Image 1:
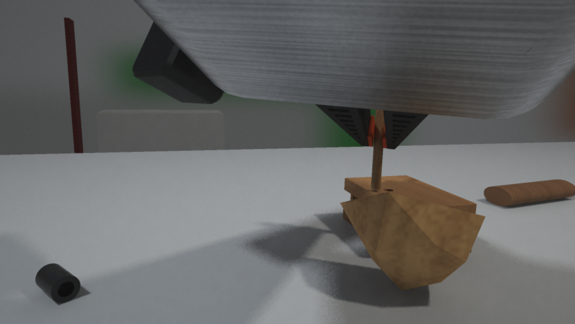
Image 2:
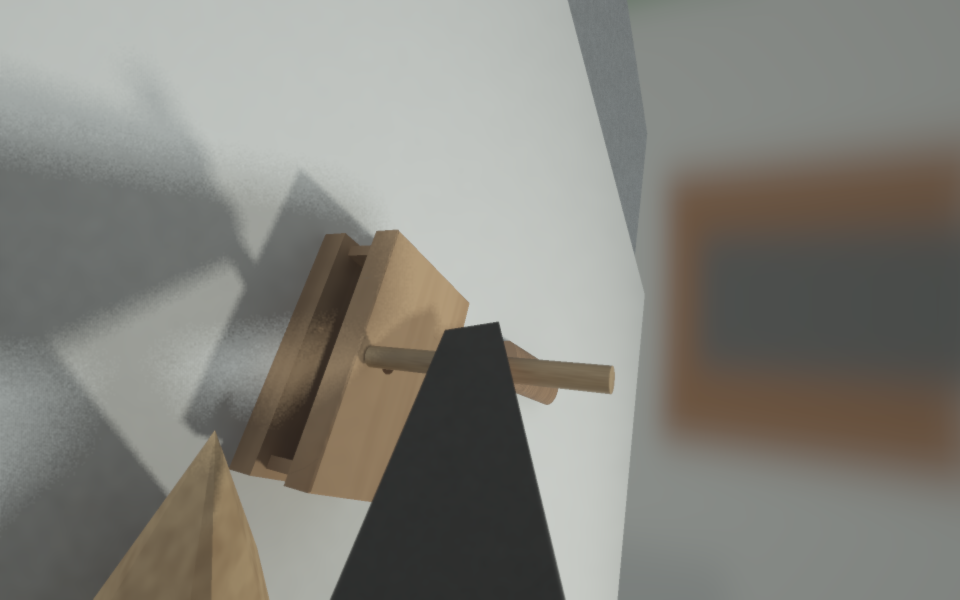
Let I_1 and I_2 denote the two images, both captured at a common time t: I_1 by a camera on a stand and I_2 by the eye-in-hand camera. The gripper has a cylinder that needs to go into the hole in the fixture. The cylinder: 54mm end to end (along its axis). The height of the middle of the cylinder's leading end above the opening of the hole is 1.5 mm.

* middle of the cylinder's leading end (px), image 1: [375, 188]
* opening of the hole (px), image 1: [388, 190]
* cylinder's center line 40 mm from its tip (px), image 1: [380, 112]
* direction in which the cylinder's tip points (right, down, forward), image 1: [-0.02, 0.98, 0.19]
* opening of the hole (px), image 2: [388, 363]
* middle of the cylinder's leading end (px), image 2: [372, 356]
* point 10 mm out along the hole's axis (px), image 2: [422, 367]
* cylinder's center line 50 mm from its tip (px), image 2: [589, 377]
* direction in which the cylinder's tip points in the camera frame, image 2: [-0.89, -0.02, 0.46]
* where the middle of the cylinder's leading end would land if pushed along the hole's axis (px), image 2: [367, 356]
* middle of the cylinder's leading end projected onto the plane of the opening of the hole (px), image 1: [375, 191]
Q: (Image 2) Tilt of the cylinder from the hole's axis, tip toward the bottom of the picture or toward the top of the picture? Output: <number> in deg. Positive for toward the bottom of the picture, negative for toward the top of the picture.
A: 0
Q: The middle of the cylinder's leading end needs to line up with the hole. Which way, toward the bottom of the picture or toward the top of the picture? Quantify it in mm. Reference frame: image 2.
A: down, 1.3 mm
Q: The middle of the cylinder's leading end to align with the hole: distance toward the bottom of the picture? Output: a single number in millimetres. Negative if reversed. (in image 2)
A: +1.3
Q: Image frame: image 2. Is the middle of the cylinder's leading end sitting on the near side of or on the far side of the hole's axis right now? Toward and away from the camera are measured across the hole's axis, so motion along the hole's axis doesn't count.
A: near side
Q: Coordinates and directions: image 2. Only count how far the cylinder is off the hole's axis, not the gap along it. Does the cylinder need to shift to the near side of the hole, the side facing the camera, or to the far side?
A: far
